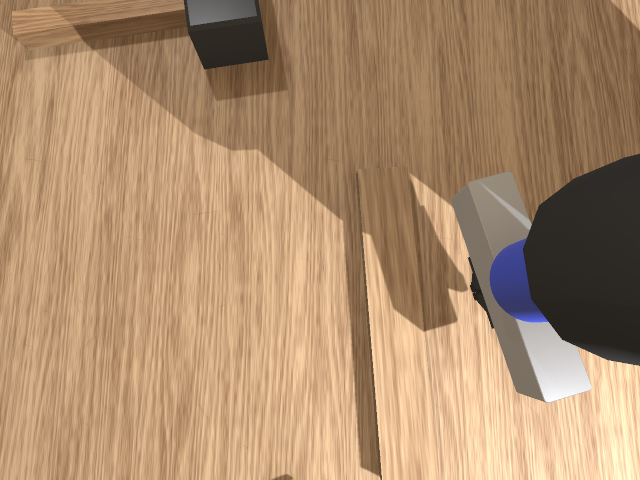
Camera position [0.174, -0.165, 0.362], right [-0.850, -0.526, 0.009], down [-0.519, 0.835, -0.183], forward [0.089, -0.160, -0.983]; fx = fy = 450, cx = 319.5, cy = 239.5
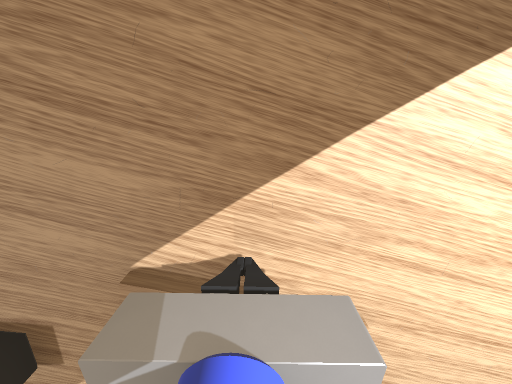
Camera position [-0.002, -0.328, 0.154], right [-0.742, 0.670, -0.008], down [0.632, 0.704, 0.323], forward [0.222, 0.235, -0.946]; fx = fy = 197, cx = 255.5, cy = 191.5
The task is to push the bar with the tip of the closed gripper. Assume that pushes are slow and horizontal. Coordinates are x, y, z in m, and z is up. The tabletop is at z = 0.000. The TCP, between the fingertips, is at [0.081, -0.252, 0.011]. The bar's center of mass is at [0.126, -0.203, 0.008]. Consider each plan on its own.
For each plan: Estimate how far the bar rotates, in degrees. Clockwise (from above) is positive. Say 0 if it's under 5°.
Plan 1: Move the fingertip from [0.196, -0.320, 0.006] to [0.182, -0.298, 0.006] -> 0
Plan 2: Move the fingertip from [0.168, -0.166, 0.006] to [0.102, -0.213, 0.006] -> -12
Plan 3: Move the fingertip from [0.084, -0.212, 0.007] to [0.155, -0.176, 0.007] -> 23
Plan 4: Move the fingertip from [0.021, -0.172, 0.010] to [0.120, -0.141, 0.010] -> 24
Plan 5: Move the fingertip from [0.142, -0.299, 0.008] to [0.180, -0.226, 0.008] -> -24
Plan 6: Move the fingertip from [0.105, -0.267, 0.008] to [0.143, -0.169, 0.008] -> -12
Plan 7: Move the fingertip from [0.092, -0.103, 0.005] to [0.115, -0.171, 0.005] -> -8
